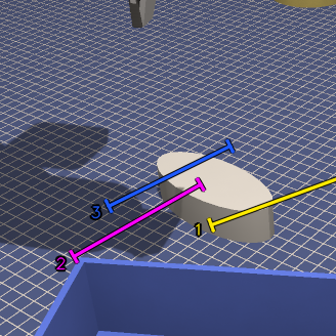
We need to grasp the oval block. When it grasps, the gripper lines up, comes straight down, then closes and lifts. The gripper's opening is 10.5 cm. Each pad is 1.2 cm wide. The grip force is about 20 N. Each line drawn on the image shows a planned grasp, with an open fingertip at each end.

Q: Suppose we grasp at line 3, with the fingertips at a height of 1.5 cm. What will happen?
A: It's held firmly, and lifts cleanly.
